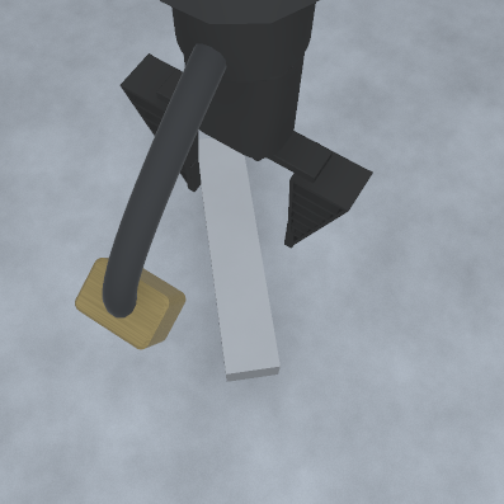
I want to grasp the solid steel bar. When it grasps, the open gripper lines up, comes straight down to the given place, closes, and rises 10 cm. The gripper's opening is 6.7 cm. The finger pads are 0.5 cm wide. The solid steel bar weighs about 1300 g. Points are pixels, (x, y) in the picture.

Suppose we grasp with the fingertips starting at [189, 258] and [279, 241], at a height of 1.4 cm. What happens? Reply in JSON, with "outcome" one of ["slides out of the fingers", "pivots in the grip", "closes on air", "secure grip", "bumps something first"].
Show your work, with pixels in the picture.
Way in: clear.
The fingers overlap it by 1.0 cm from their tips.
Width at the pads: 3.6 cm
Once gripped, the pads press on it head-on.
Weight: about 1300 g
Center of mass: [234, 250], 0.1 cm horizontally from the middle of where it's gripped
The pads can hold that.
Answer: {"outcome": "secure grip"}
